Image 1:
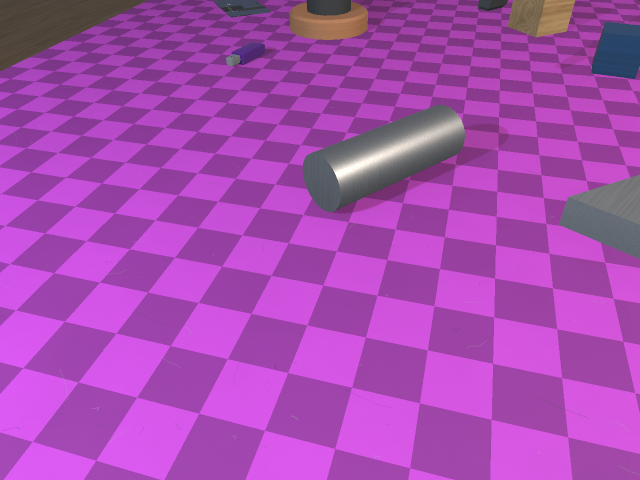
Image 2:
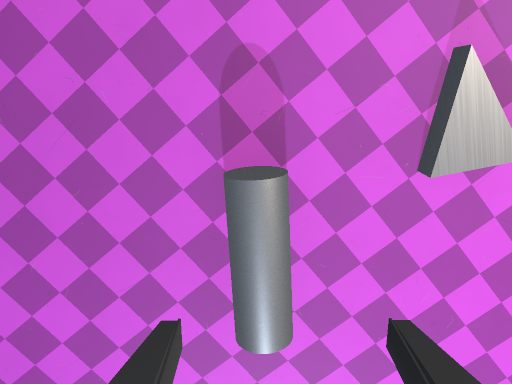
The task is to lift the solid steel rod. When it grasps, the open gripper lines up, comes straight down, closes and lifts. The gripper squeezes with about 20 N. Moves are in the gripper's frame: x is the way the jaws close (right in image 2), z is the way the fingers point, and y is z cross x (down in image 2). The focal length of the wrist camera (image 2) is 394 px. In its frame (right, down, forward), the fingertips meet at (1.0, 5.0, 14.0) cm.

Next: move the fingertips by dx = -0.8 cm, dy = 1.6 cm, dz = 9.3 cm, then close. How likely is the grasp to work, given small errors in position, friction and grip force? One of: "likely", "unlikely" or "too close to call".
too close to call
